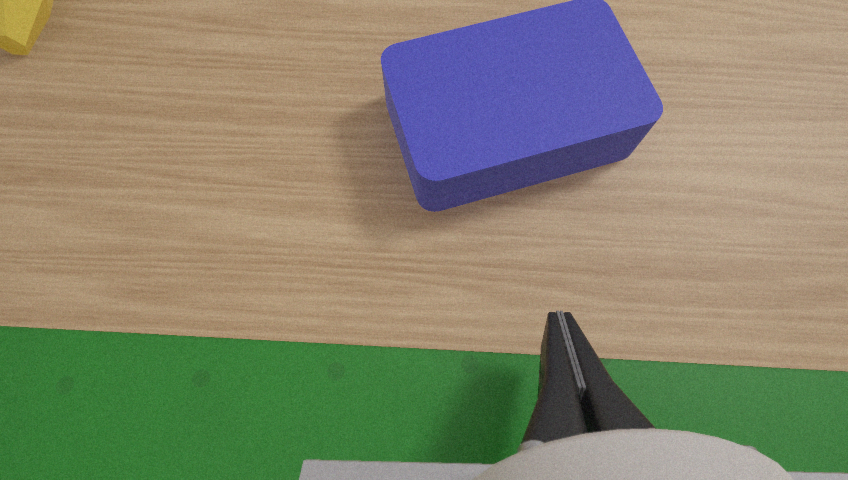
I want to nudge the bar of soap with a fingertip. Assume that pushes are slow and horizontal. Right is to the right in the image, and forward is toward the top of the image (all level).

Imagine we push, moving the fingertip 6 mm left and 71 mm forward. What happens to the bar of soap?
It slides along with almost no turn.
